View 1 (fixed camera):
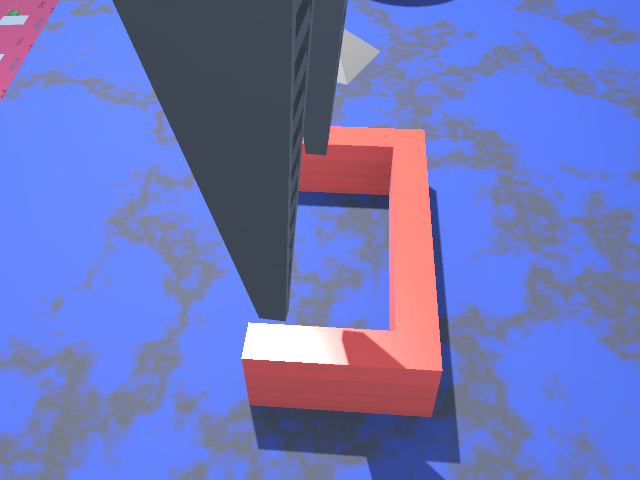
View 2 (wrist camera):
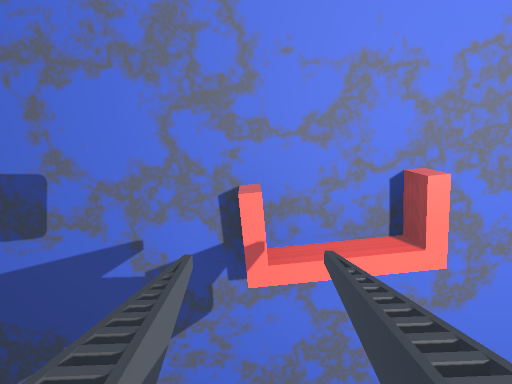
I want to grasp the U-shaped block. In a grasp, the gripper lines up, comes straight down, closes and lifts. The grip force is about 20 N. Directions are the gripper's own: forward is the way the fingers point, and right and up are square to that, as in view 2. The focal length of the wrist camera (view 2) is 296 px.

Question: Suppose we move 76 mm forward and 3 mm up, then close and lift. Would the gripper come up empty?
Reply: No.

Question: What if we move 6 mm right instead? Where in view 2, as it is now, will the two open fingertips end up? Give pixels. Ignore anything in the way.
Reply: (205, 260) and (337, 256)

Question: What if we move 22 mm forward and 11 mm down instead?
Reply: (201, 262) and (313, 258)

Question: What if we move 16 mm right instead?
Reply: (228, 259) and (359, 255)
